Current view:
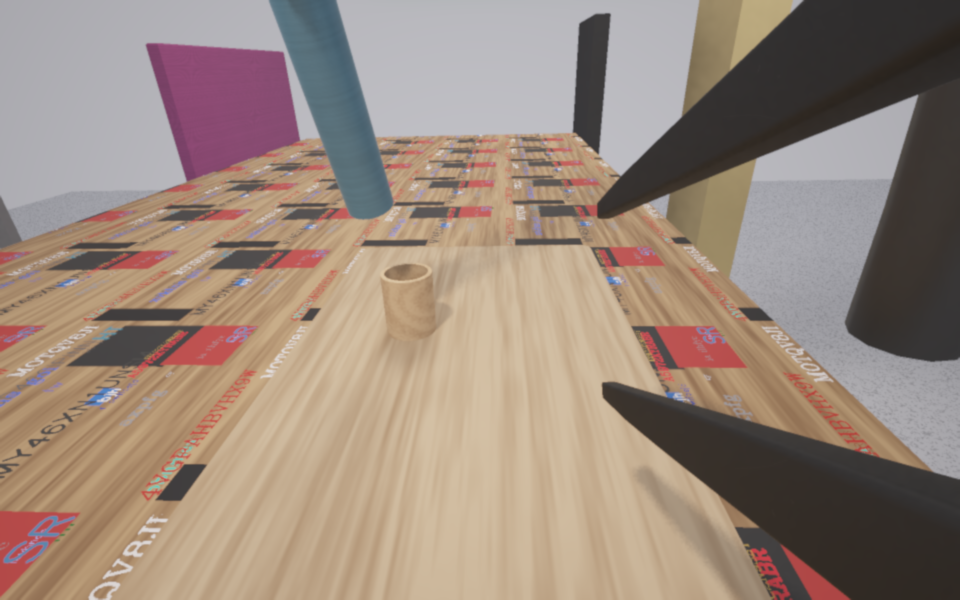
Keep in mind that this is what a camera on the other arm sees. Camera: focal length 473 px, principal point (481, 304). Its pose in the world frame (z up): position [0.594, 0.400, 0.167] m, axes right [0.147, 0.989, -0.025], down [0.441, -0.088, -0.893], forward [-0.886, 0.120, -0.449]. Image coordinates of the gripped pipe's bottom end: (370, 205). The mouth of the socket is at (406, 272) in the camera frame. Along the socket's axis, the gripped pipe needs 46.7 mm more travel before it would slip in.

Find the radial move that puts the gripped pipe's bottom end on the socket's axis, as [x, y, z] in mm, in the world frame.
[0.9, 17.7, 0.0]
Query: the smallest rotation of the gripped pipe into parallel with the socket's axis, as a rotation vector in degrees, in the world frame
[-8, -19, 0]
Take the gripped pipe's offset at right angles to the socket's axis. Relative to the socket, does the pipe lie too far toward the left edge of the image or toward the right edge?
It lies too far toward the left edge.
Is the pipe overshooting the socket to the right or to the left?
left
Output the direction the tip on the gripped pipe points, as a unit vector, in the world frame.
[-0.33, 0.13, -0.94]
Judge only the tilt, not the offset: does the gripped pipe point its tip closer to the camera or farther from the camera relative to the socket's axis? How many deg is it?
Farther, 19°
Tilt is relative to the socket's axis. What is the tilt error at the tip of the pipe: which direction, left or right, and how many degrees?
Right, 9°
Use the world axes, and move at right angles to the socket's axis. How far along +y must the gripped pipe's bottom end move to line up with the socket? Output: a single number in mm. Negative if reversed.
17.7
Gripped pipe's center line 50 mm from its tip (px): (346, 130)
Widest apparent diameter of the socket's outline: 44 px
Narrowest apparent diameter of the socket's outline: 16 px
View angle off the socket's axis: 68°
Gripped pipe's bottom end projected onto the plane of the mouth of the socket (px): (379, 273)
